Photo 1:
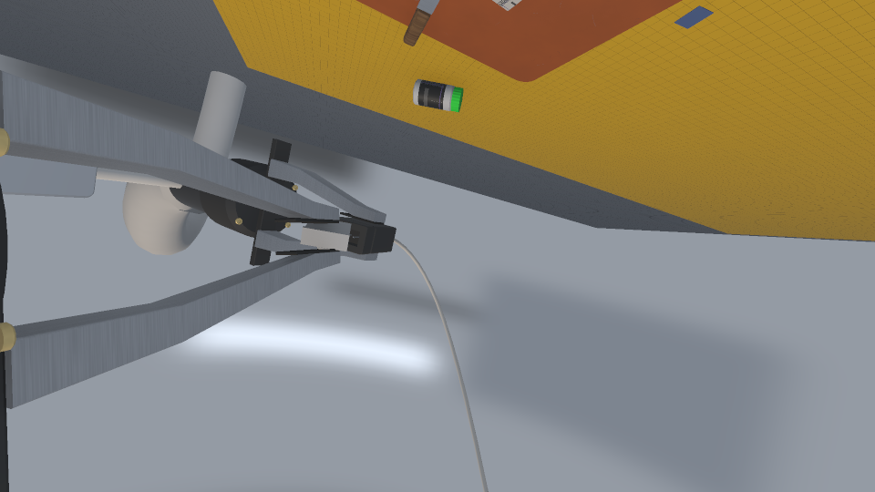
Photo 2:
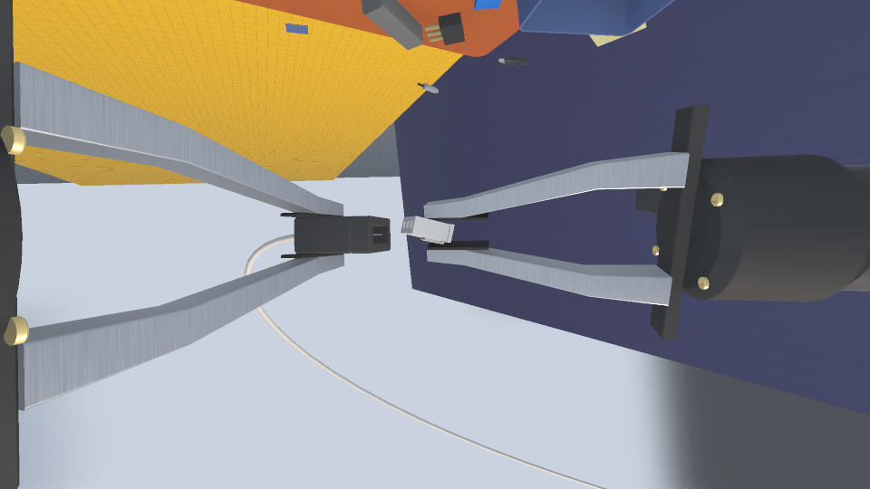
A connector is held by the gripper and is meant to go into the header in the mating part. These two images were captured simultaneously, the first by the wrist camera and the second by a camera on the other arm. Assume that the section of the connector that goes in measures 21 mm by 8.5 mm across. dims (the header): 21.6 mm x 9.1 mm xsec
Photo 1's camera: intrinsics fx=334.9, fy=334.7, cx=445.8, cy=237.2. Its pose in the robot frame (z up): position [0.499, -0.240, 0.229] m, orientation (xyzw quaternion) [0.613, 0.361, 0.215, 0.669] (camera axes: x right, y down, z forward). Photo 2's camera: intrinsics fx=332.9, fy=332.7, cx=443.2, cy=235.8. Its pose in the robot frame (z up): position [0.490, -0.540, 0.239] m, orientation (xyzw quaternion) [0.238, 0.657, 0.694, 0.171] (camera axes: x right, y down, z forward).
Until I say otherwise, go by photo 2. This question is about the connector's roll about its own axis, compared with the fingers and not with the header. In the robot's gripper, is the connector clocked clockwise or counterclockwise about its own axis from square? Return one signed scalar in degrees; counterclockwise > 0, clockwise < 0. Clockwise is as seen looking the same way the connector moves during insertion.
-12
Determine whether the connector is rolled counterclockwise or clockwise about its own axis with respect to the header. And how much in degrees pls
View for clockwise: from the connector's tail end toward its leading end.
2 deg clockwise
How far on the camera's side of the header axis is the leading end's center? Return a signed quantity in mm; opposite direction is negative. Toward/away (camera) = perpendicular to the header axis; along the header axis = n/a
-0.7
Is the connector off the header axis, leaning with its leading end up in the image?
yes
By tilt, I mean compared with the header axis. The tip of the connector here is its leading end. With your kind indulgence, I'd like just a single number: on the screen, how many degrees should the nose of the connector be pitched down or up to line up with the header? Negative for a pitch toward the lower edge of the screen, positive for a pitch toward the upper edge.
-13°
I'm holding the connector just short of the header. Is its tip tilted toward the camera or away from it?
Toward the camera.
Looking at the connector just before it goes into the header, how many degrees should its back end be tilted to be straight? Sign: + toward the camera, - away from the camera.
+32°
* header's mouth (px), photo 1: (343, 234)
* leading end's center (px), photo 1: (331, 227)
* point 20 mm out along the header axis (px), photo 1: (321, 234)
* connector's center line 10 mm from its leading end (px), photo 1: (328, 233)
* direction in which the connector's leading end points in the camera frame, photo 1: [-0.17, -0.35, 0.92]
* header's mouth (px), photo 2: (380, 234)
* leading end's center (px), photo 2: (407, 224)
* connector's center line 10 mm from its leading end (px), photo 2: (426, 229)
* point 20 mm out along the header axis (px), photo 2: (419, 234)
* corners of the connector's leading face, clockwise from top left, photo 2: (403, 217), (415, 215), (411, 233), (400, 233)
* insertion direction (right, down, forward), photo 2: [-0.99, 0.01, 0.17]
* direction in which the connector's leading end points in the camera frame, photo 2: [-0.90, -0.21, -0.37]
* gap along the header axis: 13.7 mm
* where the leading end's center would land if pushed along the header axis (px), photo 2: (381, 225)
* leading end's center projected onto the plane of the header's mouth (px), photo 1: (345, 227)
